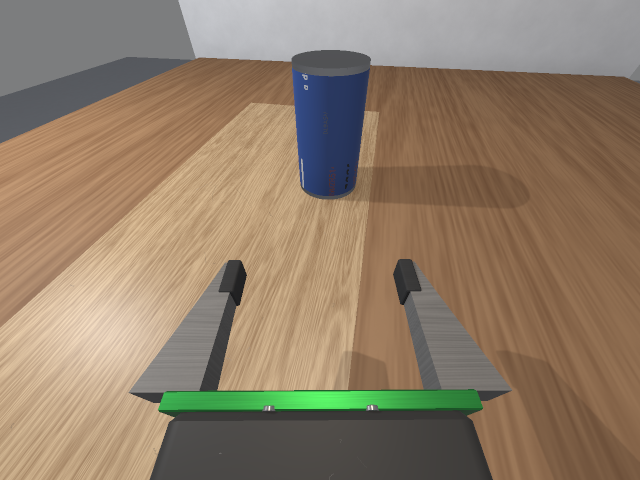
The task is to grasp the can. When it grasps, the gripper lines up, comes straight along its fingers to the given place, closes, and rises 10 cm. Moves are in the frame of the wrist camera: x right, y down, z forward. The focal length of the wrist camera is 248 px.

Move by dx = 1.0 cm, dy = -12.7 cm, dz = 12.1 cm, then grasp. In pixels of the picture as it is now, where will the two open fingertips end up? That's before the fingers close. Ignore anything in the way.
[290, 131] and [369, 131]

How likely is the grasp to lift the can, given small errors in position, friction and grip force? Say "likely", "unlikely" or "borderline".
likely
